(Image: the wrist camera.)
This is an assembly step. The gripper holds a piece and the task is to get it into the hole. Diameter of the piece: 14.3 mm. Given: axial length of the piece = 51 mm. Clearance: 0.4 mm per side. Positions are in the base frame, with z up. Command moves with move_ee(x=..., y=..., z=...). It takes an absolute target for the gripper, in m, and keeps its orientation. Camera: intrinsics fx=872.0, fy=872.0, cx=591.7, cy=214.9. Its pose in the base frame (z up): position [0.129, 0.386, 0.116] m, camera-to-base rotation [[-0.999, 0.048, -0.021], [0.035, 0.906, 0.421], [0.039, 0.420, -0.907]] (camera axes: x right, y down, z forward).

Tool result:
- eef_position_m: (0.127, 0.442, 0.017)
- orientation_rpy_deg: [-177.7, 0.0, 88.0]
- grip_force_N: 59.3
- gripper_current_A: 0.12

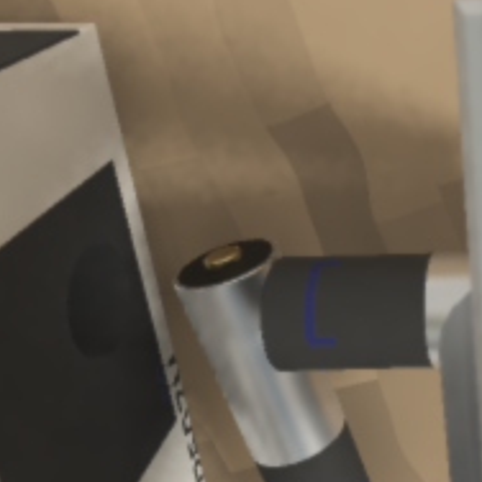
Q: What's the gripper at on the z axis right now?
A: 0.017
